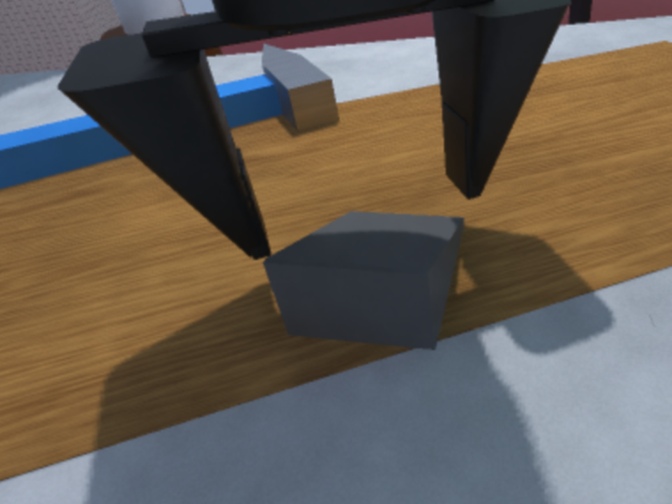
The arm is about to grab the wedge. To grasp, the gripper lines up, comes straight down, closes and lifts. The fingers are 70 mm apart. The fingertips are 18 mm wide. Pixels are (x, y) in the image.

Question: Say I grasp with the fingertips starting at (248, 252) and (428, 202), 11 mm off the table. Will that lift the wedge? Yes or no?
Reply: No
